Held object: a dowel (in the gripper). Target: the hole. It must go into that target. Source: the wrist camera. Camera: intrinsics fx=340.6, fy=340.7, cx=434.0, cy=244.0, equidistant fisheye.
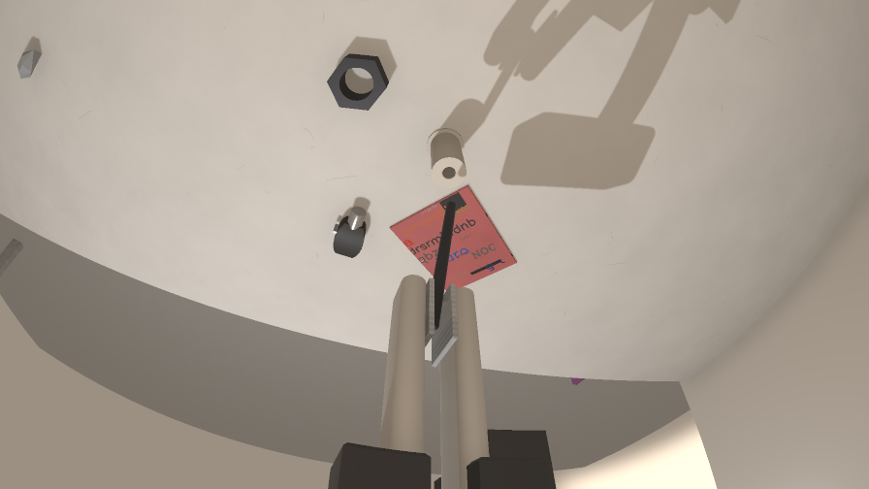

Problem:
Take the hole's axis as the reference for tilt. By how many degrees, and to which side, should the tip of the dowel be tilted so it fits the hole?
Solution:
8.9° to the left
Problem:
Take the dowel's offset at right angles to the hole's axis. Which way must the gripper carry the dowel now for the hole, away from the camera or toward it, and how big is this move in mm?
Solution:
Toward the camera, 8 mm.
